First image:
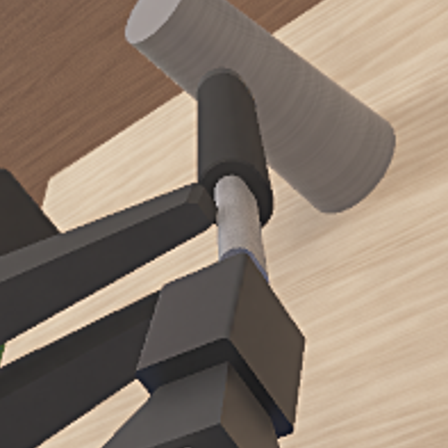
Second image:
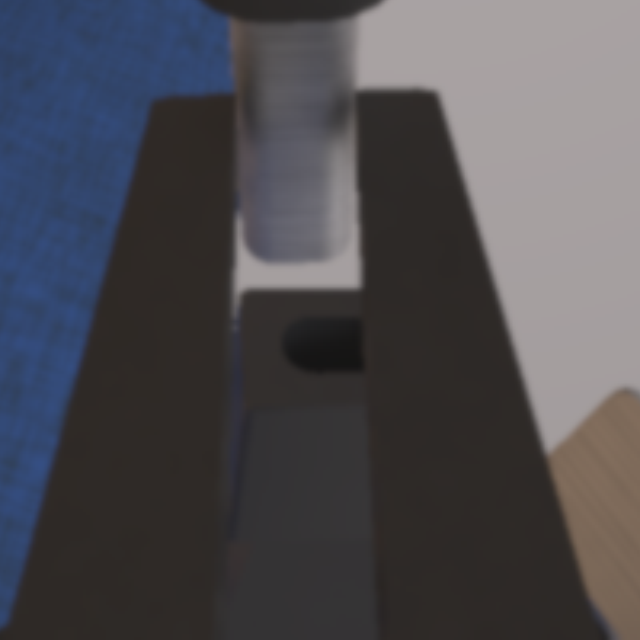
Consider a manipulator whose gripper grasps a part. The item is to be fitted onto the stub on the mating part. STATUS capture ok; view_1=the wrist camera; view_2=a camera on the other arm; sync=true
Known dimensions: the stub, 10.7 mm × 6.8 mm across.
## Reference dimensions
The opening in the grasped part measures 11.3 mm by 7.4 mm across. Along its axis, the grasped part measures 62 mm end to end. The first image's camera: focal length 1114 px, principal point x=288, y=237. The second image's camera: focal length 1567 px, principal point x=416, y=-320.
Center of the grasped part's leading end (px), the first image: x=234, y=313
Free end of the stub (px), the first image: x=244, y=274
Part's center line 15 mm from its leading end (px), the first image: x=220, y=378
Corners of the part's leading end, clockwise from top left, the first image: x=159, y=284, x=246, y=249, x=308, y=341, x=224, y=372
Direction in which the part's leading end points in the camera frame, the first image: [0.10, -0.57, 0.82]
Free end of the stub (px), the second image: x=297, y=230
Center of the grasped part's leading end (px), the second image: x=334, y=344
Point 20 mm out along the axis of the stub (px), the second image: x=298, y=328
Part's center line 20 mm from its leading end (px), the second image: x=311, y=473
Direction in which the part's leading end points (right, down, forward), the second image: [0.14, -0.90, -0.42]
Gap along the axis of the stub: 23.0 mm
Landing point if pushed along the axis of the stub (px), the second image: x=336, y=232
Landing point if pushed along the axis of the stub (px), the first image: x=230, y=259
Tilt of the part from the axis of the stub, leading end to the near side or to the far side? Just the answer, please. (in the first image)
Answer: Near side
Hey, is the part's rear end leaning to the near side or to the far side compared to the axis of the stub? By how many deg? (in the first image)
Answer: 14 deg to the far side
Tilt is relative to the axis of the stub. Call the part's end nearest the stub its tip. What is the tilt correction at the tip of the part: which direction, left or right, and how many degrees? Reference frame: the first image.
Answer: Left, 11°
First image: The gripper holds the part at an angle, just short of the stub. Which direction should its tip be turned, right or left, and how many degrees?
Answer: Left, 11 degrees
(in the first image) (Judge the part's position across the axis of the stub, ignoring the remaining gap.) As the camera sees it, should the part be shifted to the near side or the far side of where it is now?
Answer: the far side
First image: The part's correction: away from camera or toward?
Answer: Away from the camera.
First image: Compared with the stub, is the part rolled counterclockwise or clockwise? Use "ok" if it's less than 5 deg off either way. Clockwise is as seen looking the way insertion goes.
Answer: ok
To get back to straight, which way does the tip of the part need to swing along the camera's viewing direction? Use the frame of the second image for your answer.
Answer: Toward the camera
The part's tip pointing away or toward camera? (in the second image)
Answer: away
